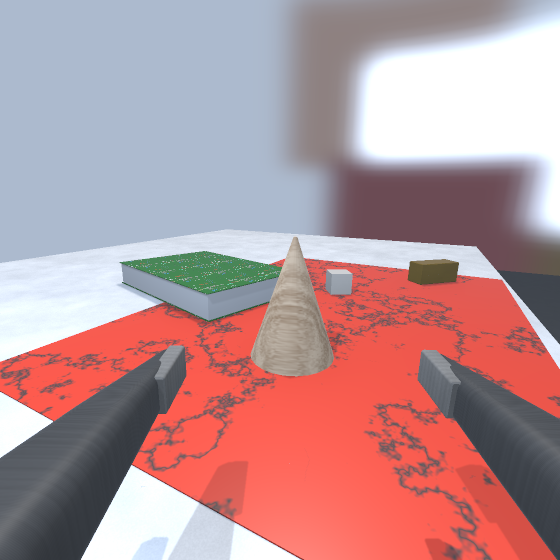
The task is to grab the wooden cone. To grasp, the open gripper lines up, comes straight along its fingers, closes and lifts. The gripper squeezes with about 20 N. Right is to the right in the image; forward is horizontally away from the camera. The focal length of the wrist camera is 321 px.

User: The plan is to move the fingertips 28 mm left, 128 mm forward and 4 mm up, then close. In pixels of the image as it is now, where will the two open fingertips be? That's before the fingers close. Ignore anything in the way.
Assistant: (196, 275) and (316, 277)

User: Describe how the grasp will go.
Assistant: It's held firmly, and lifts cleanly.

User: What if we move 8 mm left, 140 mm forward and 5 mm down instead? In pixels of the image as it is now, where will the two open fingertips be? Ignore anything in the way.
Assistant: (224, 282) and (338, 284)

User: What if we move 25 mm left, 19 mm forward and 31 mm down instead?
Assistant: (149, 398) and (343, 401)

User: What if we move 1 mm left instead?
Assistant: (184, 361) and (417, 364)
